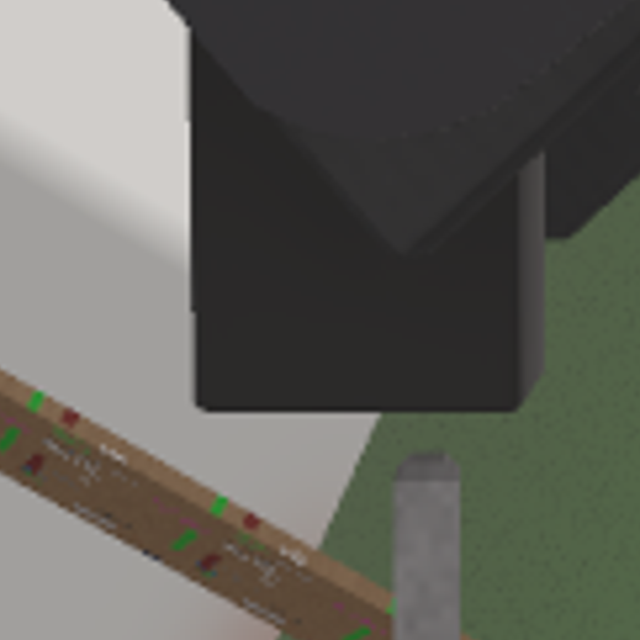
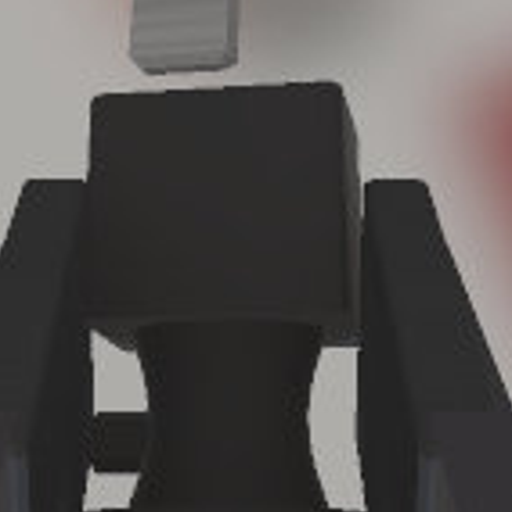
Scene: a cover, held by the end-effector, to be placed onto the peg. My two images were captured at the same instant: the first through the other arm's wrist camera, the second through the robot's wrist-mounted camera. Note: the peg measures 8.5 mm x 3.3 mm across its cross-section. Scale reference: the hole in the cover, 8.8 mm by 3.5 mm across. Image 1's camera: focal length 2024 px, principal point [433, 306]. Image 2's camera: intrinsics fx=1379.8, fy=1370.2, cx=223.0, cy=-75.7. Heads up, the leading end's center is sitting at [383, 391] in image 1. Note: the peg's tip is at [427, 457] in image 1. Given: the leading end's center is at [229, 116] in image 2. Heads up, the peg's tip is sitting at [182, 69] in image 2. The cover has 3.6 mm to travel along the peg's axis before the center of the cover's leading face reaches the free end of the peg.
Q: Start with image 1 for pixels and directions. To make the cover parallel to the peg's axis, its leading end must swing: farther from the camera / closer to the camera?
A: closer
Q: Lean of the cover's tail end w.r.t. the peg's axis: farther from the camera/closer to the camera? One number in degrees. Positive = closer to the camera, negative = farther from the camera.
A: +2
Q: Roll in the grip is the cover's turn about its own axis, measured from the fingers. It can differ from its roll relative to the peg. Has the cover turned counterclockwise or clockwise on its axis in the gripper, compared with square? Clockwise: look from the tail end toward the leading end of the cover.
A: counterclockwise
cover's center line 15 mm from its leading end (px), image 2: [228, 299]
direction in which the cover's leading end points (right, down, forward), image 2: [0.01, -0.89, 0.45]
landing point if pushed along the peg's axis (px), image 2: [231, 75]
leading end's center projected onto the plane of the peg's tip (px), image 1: [383, 464]
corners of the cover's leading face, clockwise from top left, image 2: [87, 93], [340, 78], [359, 137], [133, 148]
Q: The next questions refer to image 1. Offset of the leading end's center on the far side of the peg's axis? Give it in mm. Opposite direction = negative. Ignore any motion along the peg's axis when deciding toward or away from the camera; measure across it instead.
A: -3.6
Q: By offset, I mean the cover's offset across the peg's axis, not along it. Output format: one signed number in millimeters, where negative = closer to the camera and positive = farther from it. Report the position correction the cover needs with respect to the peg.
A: 3.6
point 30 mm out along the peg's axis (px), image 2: [158, 450]
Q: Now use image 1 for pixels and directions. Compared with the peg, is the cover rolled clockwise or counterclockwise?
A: clockwise
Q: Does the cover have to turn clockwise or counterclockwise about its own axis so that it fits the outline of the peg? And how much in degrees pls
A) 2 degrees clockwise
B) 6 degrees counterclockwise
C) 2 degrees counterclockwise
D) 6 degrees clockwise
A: B
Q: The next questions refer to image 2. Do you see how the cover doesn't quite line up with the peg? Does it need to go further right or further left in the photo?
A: It needs to go further left.
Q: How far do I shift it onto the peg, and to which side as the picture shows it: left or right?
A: 4.1 mm to the left
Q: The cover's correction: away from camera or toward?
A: Toward the camera.
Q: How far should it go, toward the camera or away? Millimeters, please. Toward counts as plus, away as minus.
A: +0.9 mm
